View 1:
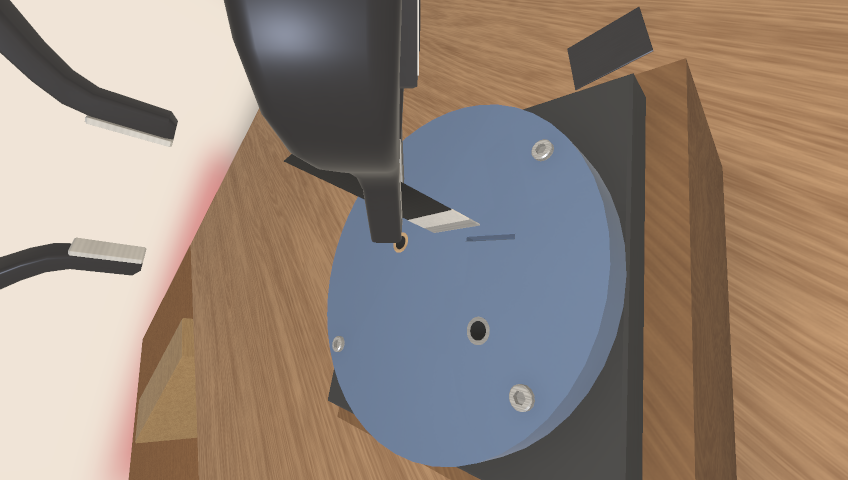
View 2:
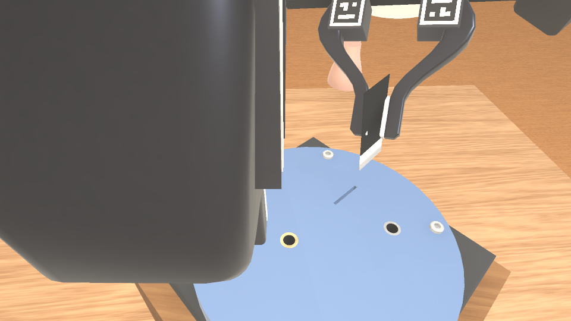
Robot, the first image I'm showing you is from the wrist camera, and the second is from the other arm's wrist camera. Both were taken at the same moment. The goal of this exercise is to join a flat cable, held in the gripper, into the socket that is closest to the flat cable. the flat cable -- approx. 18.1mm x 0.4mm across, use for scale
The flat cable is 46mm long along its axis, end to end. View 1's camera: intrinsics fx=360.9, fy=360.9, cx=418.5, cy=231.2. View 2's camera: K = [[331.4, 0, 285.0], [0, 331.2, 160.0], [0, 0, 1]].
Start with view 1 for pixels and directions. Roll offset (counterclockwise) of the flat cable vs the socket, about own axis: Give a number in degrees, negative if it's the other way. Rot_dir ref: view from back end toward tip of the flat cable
0

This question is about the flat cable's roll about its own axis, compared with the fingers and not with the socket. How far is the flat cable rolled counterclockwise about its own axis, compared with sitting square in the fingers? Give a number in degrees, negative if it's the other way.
-24

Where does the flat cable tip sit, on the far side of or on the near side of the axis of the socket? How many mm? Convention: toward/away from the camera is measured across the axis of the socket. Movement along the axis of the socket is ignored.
8.4 mm to the near side

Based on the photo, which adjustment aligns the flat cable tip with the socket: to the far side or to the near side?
Far side

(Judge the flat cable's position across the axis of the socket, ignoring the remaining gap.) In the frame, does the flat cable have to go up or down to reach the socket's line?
It has to go up in the frame.

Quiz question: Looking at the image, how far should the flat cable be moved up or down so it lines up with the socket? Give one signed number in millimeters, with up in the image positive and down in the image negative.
+1.9 mm

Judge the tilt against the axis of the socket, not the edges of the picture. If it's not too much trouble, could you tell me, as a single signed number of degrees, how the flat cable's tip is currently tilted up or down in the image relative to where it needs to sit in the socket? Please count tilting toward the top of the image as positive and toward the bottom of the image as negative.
-2°

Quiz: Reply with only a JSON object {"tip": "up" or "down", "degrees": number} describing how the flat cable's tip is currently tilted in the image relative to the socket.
{"tip": "down", "degrees": 2}

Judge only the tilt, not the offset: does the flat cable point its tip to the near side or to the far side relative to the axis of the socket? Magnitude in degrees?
9° to the near side

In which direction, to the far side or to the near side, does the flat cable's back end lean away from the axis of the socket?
Far side
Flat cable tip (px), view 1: (455, 228)
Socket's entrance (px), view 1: (488, 237)
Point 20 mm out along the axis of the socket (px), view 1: (451, 219)
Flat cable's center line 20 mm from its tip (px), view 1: (397, 199)
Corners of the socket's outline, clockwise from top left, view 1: (466, 236), (514, 233), (513, 238), (465, 240)
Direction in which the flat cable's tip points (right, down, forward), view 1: [0.77, 0.35, 0.54]
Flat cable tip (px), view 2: (370, 160)
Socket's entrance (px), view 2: (345, 194)
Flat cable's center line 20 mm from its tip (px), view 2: (372, 130)
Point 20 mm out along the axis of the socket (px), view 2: (352, 169)
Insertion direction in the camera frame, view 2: [-0.05, 0.73, 0.68]
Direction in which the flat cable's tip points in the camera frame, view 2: [0.11, 0.70, 0.70]
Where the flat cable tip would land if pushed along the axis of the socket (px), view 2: (360, 193)
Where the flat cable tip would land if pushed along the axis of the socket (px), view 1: (505, 251)

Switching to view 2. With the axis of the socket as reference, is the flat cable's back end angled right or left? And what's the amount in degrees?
8° left
